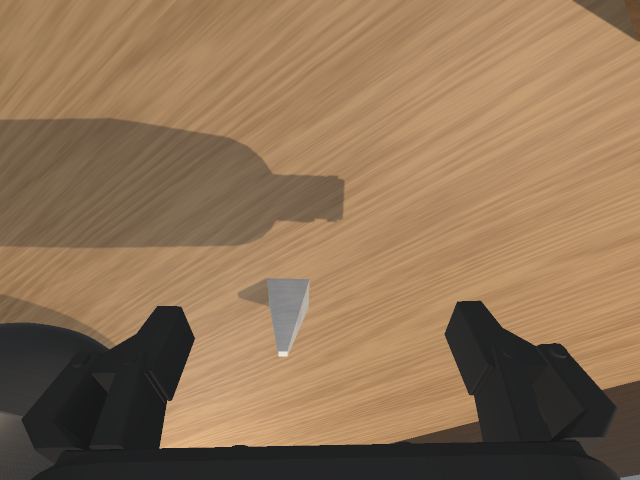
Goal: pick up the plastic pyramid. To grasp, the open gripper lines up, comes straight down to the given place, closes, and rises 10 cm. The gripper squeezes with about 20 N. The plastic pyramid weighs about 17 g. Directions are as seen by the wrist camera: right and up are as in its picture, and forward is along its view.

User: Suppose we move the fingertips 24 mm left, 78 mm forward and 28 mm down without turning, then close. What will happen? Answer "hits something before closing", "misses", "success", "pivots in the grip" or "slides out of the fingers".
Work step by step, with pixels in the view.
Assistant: Open fingertips: (204, 333) and (360, 330)
Their height above the table: 35 mm
Way in: clear.
The fingers overlap it by 15 mm from their tips.
Width at the pads: 12 mm
Once gripped, the pads press on it about 15° from head-on.
Weight: about 17 g
Center of mass: (287, 309), 0 mm horizontally from the middle of where it's gripped
The pads can hold that.
Answer: success

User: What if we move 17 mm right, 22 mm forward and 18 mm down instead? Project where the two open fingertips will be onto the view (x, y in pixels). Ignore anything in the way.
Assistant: (247, 348) and (466, 344)

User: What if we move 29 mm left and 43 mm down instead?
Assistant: (114, 431) and (375, 426)

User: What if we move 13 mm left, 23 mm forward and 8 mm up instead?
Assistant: (182, 291) and (401, 287)

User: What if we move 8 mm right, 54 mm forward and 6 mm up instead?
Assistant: (244, 286) and (423, 283)
